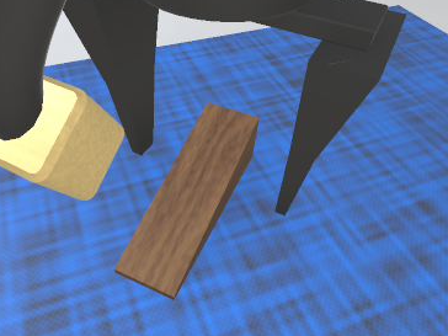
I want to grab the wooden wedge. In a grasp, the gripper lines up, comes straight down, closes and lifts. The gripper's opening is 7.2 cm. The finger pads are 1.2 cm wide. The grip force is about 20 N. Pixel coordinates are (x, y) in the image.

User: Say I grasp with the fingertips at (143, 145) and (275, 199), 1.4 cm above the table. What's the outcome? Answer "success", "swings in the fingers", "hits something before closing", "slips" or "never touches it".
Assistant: success
